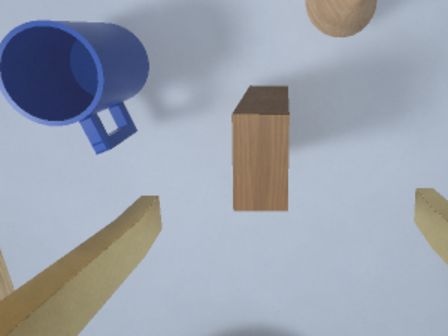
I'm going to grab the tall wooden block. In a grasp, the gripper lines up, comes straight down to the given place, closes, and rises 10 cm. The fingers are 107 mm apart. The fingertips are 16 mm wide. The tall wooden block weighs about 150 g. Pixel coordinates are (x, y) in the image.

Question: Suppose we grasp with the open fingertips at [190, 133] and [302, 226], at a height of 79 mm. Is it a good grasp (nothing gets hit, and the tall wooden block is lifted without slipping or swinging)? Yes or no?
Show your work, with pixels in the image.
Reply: Way in: clear.
The fingers overlap it by 36 mm from their tips.
They meet a corner or a slope.
That's too steep for friction to hold.
Answer: No
